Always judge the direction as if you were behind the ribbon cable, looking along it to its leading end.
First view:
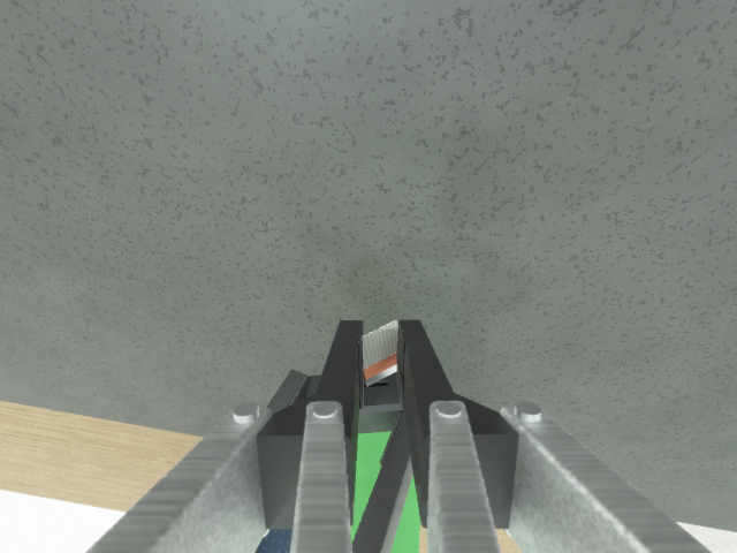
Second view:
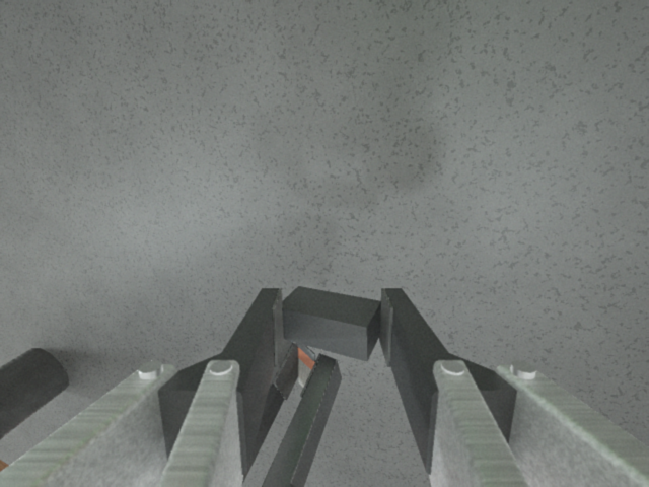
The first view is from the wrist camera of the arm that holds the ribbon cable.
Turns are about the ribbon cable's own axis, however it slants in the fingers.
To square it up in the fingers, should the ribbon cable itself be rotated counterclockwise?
no
